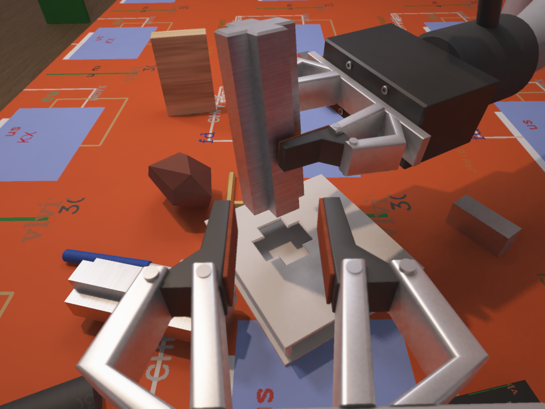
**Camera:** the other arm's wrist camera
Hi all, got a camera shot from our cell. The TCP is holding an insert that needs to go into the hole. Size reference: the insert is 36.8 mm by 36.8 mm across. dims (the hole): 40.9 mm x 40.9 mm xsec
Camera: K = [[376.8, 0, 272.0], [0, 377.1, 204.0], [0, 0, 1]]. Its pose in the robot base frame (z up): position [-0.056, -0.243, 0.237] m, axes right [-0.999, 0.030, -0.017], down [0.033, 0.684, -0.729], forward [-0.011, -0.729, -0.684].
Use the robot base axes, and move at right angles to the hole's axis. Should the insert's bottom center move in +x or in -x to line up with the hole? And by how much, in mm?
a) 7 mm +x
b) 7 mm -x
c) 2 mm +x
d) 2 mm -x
b
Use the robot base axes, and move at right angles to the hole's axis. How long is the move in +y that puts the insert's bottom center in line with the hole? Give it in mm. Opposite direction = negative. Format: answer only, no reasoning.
-6
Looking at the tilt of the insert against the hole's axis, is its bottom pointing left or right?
right
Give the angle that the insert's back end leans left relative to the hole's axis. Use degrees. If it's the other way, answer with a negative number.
4
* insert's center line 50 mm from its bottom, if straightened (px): [272, 135]
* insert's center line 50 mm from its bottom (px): [266, 129]
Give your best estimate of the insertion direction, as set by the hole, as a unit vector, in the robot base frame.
[0.00, 0.00, -1.00]
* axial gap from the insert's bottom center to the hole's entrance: 46 mm
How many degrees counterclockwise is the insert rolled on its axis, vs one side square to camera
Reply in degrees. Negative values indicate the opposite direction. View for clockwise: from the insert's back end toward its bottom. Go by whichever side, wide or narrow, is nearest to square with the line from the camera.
26
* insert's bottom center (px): [273, 200]
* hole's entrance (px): [283, 239]
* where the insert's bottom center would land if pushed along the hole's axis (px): [274, 246]
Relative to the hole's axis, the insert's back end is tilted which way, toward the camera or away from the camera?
away
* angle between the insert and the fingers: 90°
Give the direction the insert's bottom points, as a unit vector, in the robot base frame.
[-0.07, 0.13, -0.99]
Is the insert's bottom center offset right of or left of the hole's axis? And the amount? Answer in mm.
left, 6 mm
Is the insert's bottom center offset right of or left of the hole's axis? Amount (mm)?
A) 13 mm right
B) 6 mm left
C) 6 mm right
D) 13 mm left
B
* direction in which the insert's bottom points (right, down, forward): [0.09, 0.81, 0.58]
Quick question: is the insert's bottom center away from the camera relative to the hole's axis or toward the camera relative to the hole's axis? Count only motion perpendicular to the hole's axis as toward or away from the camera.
toward
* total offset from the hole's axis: 9 mm
